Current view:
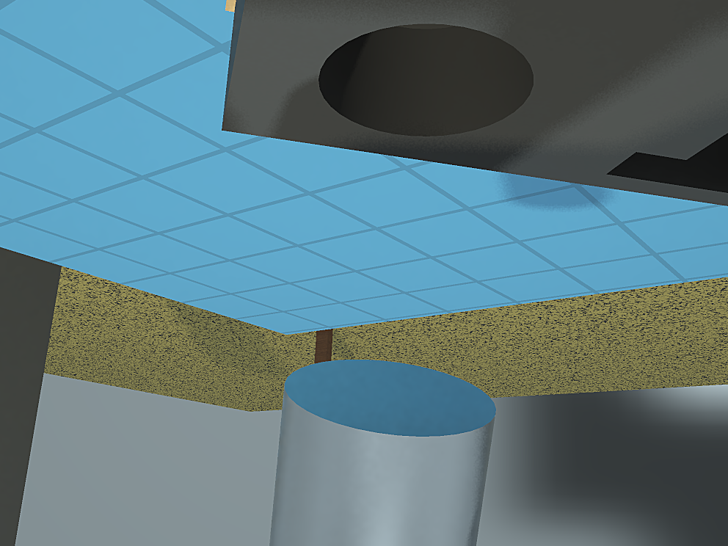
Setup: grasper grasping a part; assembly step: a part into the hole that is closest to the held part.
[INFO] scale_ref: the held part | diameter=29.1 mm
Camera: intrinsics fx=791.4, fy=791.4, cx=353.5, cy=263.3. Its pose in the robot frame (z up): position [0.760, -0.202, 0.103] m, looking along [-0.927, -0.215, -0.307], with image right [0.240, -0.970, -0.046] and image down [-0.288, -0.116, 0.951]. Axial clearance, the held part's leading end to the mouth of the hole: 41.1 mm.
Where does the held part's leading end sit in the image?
(389, 393)

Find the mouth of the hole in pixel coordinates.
(424, 87)

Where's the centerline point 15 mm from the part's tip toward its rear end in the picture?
(377, 493)

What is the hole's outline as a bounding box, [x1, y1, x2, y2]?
[318, 24, 533, 136]

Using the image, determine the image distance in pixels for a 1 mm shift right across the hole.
7.2

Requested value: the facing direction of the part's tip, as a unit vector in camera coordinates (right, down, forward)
[0.11, -0.98, -0.18]

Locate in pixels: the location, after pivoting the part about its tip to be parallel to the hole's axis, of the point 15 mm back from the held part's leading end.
(386, 507)

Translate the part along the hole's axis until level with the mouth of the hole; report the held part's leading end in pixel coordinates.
(398, 125)

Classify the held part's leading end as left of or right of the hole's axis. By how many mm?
3.7 mm left

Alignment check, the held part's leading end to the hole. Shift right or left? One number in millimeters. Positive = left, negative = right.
-3.7

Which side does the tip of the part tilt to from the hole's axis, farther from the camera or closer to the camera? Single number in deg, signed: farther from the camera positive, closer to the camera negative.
-28

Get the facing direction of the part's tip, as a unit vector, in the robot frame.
[0.48, 0.05, -0.88]

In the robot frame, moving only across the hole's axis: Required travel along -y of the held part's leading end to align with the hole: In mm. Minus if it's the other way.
0.2

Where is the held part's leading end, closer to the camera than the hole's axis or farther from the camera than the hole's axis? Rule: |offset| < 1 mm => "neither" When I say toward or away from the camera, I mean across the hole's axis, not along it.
farther

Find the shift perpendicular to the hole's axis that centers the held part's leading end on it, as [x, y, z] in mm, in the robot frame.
[11.9, -0.2, 0.0]

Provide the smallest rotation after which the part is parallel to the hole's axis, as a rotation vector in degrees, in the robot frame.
[-3, 29, 0]

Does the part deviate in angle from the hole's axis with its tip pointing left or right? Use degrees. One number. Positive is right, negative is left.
5

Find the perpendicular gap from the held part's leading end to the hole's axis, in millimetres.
11.9
